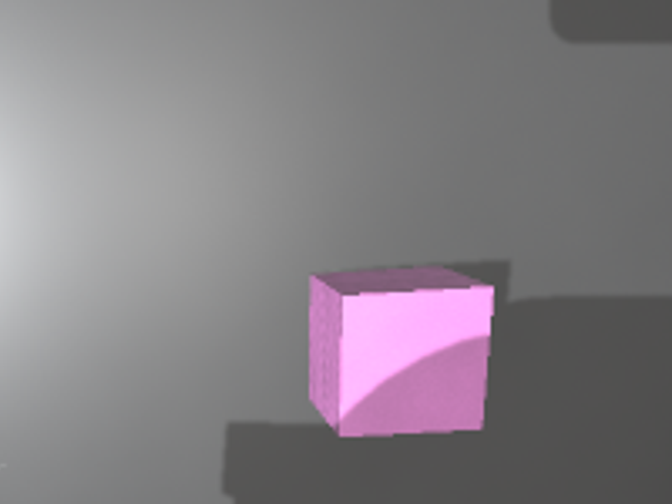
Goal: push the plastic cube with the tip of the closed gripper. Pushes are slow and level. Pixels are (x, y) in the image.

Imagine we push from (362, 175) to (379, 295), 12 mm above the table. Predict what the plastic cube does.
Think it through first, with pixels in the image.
In the image, it goes mostly down.
The center of mass is at (391, 347). Projected to the push's height, it's at (385, 343).
The push's line passes through the center of mass.
Pushing down, through the center of mass, slides it with almost no turn.
Answer: It slides along with almost no turn.
